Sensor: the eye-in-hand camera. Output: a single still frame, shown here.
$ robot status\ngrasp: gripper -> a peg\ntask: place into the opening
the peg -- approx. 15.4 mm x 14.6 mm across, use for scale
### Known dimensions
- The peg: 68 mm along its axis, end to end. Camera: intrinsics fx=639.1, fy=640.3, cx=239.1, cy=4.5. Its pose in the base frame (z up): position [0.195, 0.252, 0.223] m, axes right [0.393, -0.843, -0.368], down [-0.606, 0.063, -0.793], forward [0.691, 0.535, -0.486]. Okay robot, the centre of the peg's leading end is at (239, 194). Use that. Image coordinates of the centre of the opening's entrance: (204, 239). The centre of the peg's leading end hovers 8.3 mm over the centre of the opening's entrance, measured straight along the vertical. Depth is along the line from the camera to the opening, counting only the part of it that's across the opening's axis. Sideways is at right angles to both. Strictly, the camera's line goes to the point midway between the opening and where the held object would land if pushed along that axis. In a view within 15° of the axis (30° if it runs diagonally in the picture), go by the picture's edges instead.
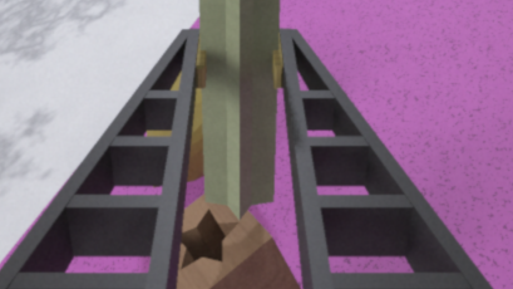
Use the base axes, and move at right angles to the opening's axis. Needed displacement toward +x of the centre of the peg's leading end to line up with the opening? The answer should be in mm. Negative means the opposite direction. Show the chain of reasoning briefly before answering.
Move to the right ≈ -11.9 mm, along [0.77, -0.64, 0.00]
Move away from the viewer ≈ 2.8 mm, along [0.64, 0.77, 0.00]
x: -11.9 × 0.77 + 2.8 × 0.64 = -7.4 mm
=> -7.4
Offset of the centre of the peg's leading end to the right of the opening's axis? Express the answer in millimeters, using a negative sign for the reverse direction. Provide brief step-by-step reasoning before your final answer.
Tip at (239, 194), opening at (204, 239)
Gap along the axis ≈ 8.3 mm
Pushed straight in, it lands at (252, 217)
Its miss has a component of 52.2 px to the right
Scale that way ≈ 4.39 px/mm
Offset = 52.2 / 4.39 = 11.9 mm
=> 11.9
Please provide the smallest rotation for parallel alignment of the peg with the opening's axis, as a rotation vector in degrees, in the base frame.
[-17, -14, 0]
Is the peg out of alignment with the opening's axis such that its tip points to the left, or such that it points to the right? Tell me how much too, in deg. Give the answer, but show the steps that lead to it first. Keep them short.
Tip at (239, 194)
30 mm back along its center line: (239, 81)
If it were straight, that would be at (185, 98)
The difference has a component of 54.8 px to the right
At about 4.9 px/mm, that's 54.8 / 4.9 = 11.2 mm
Its top leans asin(11.2 / 30) = 22° that way, so its tip points to the left
=> left, 22°
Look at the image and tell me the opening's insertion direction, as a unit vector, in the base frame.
[0.00, 0.00, -1.00]
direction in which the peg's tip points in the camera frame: [0.00, 0.90, 0.44]
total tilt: 22°
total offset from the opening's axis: 12.2 mm
